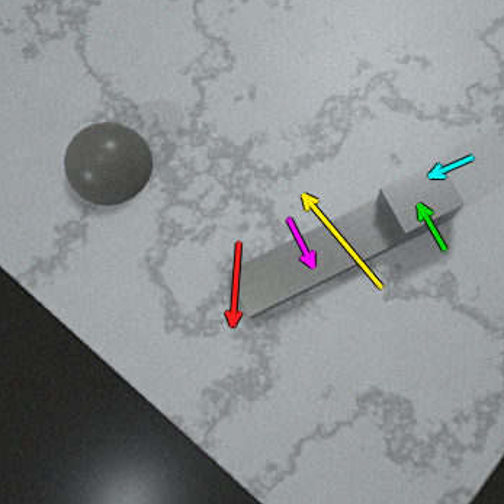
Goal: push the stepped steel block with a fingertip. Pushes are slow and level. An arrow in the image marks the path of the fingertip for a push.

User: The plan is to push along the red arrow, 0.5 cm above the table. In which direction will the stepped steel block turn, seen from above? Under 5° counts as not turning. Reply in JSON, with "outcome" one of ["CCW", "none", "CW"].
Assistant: {"outcome": "CCW"}
